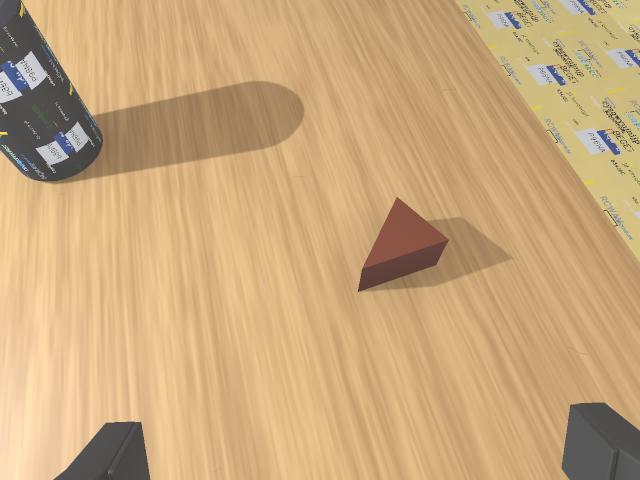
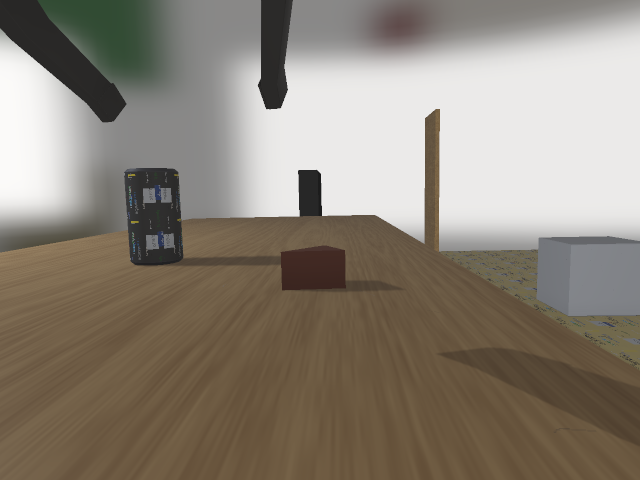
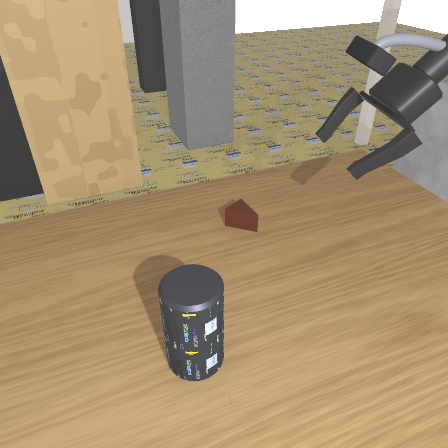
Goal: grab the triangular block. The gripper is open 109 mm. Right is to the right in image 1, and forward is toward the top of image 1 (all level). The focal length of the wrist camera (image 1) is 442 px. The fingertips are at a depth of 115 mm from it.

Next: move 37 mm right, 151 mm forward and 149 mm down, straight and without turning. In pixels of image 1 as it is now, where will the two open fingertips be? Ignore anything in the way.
(310, 236) and (460, 231)

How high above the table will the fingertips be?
-6 mm

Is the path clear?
No

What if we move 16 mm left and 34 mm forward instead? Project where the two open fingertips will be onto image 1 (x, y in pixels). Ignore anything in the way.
(115, 325) and (480, 312)

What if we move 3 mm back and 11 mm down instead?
(159, 469) and (548, 452)

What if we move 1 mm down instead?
(148, 454) and (562, 437)

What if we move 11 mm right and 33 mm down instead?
(216, 461) and (550, 447)
